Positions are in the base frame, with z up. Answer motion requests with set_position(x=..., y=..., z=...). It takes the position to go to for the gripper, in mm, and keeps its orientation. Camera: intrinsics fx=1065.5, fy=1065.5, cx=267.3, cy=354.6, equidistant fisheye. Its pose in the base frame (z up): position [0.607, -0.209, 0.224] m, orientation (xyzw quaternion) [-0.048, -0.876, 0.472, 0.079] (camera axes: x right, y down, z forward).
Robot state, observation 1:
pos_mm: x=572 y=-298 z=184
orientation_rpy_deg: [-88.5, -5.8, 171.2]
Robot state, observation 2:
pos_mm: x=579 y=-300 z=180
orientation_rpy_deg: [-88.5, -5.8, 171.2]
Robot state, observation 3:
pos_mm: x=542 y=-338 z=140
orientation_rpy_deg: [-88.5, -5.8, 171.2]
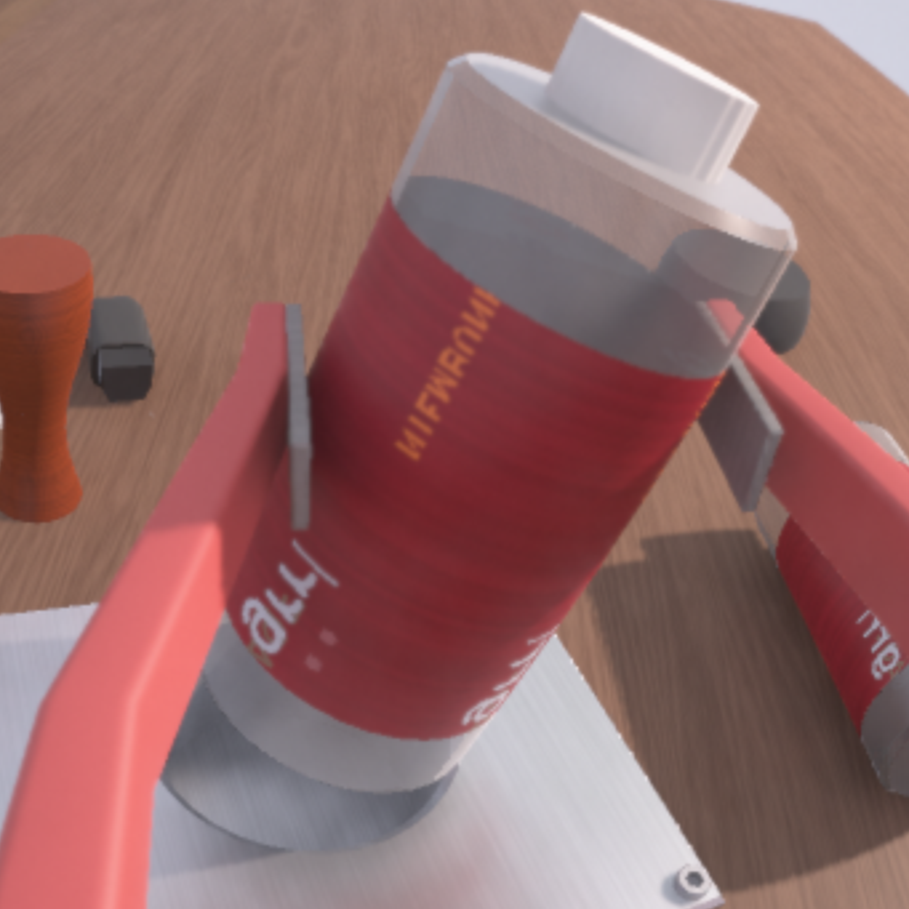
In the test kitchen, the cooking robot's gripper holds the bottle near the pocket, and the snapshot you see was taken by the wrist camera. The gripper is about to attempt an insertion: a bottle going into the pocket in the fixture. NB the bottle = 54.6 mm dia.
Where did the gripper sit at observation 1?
x=572 y=-298 z=184
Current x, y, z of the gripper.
x=542 y=-338 z=140
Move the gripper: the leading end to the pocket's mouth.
set_position(x=546, y=-339, z=128)
